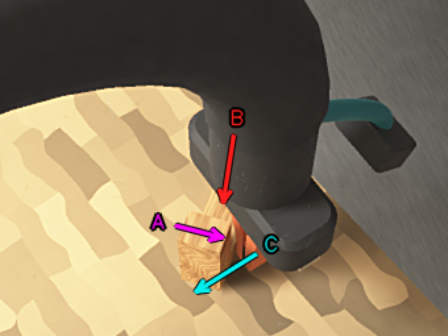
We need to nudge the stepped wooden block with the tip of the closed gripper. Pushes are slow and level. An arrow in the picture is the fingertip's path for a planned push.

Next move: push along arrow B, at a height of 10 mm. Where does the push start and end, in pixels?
From [233, 136] to [223, 201]

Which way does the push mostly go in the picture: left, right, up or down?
down

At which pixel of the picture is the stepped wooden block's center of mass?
[212, 240]

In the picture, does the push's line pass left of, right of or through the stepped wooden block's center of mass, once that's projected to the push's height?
Through it

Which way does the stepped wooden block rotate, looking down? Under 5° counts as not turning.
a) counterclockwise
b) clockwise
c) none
c
